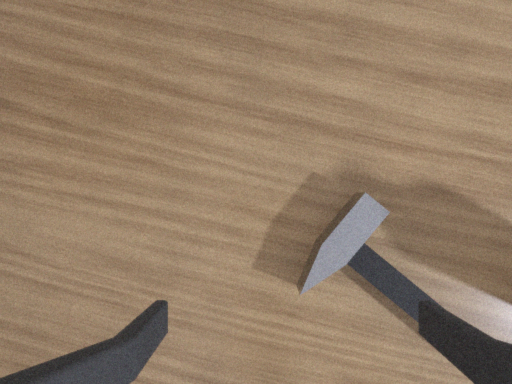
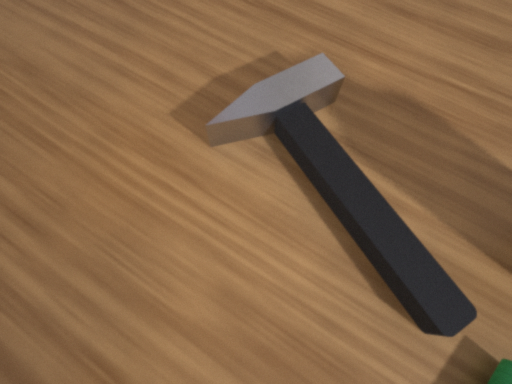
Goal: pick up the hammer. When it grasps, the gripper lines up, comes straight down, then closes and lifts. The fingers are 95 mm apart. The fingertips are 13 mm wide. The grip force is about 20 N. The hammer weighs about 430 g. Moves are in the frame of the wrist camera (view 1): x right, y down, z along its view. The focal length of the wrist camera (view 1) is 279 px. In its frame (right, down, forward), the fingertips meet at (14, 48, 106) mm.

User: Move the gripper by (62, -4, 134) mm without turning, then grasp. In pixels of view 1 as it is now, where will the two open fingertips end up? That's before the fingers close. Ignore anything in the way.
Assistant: (288, 242) and (399, 242)

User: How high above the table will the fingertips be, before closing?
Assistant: 12 mm

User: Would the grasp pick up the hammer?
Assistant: Yes

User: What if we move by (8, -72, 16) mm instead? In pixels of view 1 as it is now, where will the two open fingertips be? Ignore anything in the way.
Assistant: (198, 137) and (416, 134)

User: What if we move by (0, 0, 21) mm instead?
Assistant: (182, 296) and (391, 296)

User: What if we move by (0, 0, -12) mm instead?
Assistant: (157, 332) and (438, 333)

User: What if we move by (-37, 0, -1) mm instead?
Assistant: (70, 318) and (321, 319)

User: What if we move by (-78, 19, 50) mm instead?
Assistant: (58, 311) and (226, 312)

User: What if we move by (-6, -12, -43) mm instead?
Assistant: (84, 346) and (505, 348)

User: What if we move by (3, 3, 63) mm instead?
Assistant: (205, 275) and (362, 274)
